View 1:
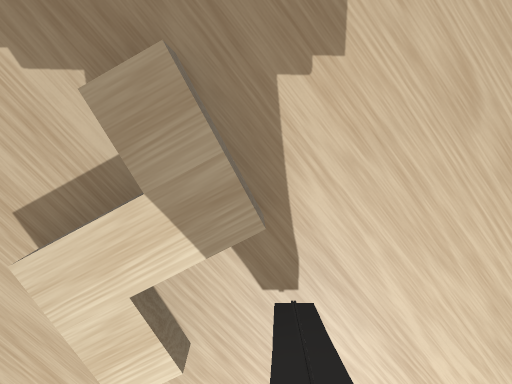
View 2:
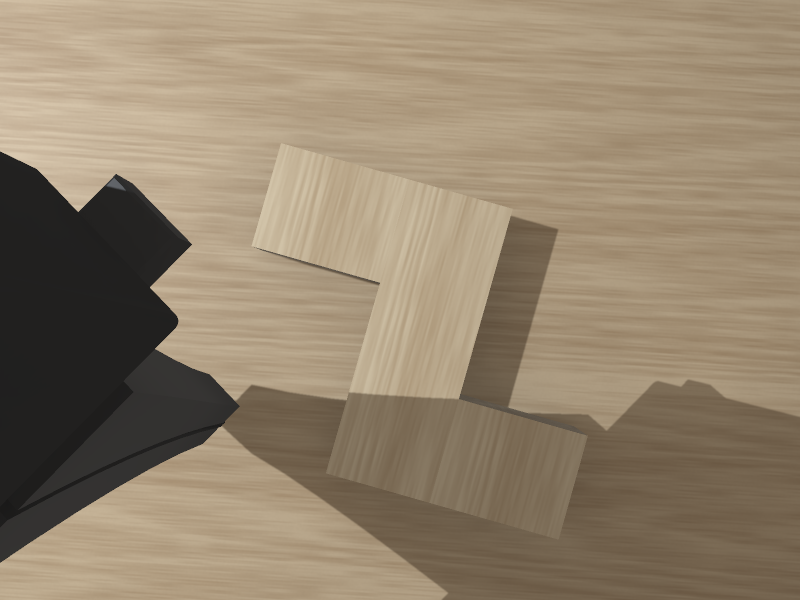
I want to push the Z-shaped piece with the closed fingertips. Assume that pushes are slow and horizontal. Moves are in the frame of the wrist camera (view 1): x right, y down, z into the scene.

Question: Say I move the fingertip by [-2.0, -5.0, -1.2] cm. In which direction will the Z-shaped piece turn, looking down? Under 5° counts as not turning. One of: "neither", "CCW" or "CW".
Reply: CCW
